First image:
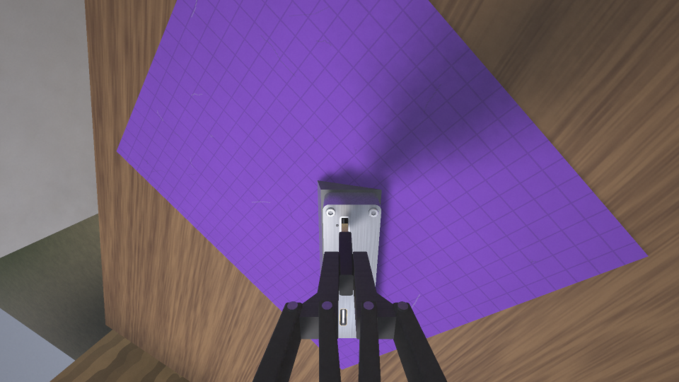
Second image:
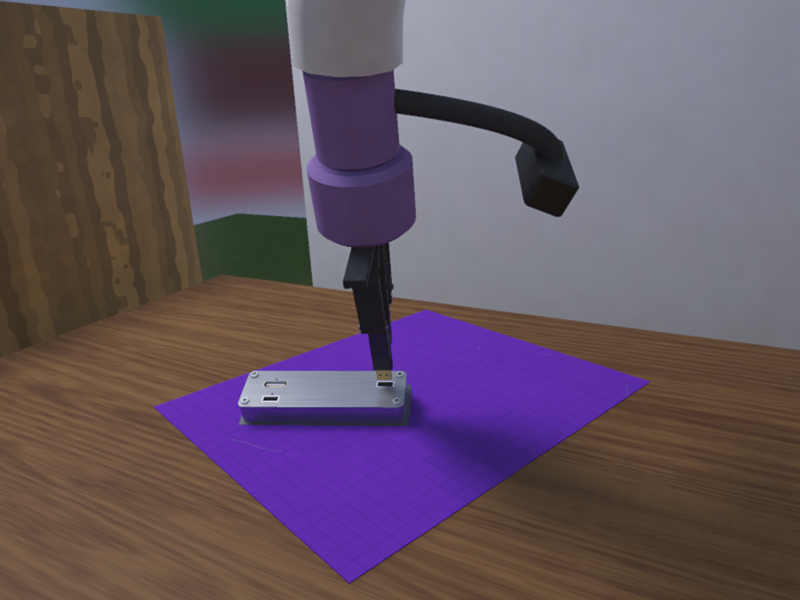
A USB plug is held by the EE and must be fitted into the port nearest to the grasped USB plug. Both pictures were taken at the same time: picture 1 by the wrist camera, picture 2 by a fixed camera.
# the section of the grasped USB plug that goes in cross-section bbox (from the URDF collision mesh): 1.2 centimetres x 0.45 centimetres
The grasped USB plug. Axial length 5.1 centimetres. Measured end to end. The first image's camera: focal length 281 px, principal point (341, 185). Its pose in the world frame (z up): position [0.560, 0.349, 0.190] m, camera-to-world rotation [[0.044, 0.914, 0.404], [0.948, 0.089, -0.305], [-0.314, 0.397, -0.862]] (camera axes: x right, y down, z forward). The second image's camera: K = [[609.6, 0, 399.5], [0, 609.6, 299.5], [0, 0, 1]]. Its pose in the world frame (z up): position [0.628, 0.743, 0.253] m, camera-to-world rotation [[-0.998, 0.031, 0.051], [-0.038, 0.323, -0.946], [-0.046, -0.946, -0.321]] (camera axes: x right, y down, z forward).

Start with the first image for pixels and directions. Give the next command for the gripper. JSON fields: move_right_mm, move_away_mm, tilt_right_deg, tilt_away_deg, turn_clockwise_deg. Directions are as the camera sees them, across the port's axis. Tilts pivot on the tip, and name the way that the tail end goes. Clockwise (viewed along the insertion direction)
{"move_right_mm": 0.1, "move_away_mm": 0.0, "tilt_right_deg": 0, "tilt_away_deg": 0, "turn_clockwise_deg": 0}
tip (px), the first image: (344, 230)
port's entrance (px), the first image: (344, 225)
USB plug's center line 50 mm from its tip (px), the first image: (346, 283)
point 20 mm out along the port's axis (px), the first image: (345, 242)
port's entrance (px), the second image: (385, 384)
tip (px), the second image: (384, 378)
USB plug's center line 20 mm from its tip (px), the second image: (382, 360)
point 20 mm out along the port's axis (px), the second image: (383, 366)
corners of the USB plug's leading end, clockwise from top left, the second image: (377, 376), (392, 376), (391, 380), (376, 380)
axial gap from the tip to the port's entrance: 6.8 mm
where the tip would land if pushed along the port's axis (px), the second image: (385, 384)
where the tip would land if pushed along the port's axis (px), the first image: (344, 225)
